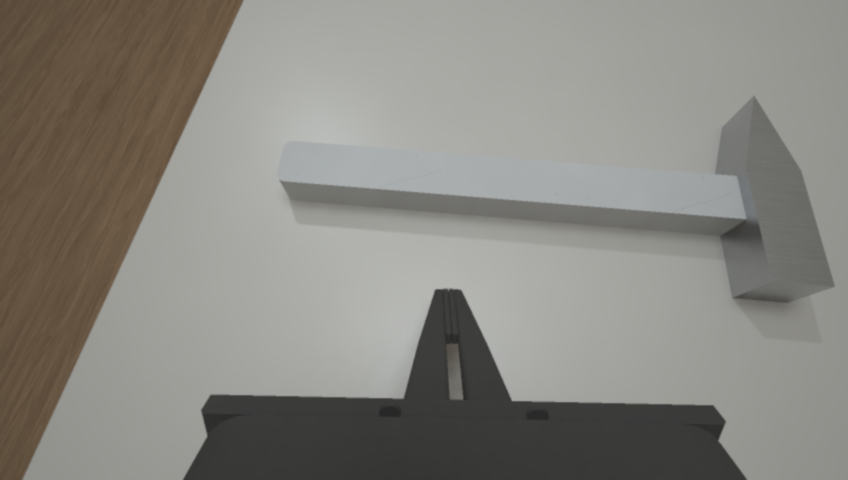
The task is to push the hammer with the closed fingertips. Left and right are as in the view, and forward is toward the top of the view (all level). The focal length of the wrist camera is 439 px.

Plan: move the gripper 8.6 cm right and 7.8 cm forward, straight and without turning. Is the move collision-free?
No.

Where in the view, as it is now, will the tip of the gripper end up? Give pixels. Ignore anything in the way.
[629, 132]
